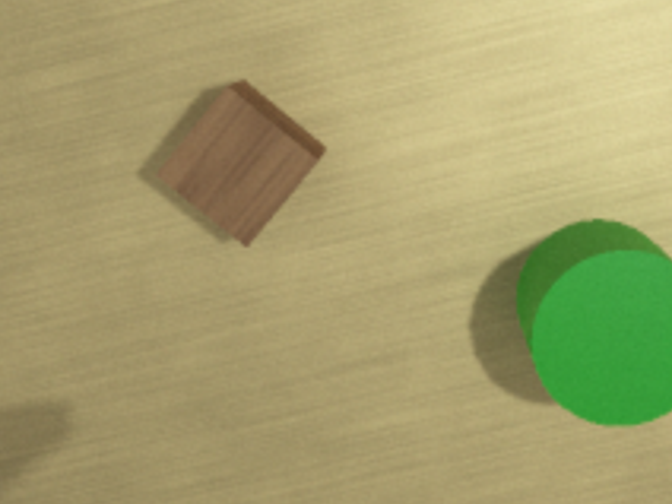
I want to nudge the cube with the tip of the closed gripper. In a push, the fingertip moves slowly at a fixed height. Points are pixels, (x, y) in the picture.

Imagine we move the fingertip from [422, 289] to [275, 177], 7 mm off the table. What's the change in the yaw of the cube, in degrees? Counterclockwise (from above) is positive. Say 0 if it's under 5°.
0
